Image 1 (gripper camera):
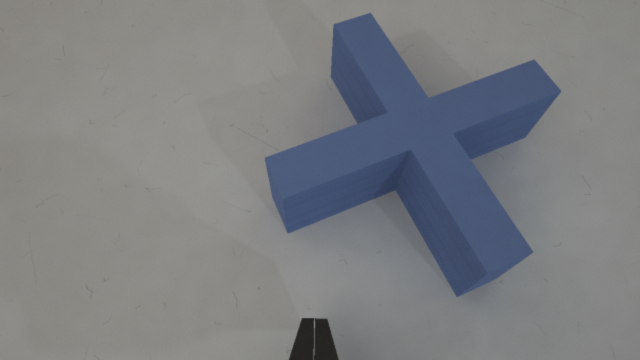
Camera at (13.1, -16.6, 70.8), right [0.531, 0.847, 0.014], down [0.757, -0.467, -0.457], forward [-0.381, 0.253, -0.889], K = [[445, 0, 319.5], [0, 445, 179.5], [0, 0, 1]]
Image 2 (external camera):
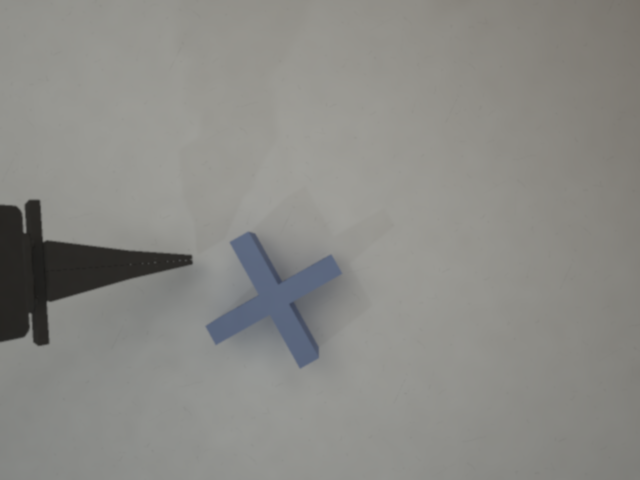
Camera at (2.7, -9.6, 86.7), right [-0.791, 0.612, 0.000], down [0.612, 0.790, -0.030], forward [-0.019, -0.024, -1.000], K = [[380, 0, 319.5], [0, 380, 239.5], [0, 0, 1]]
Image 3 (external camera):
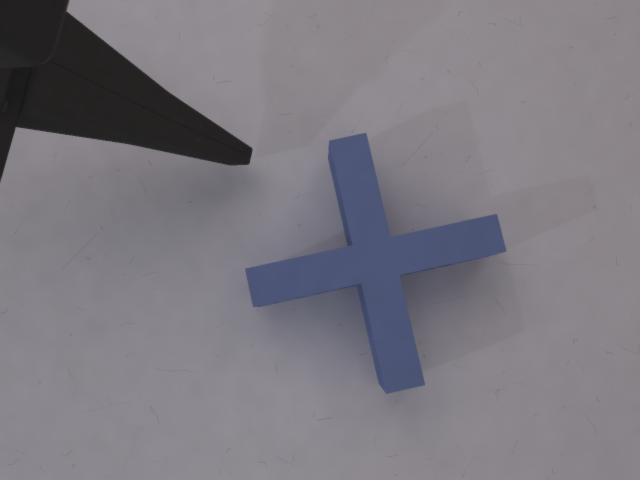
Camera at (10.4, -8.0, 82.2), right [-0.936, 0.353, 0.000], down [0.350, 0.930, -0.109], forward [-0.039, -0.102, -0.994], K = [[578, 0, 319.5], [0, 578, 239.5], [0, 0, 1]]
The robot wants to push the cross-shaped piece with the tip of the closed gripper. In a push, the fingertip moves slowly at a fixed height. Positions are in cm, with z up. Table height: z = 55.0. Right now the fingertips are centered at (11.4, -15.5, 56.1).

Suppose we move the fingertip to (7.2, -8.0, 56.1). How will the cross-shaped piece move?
It slides along with almost no turn.

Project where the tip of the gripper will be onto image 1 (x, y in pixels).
(420, 135)

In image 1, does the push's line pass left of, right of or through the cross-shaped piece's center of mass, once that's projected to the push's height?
Through it
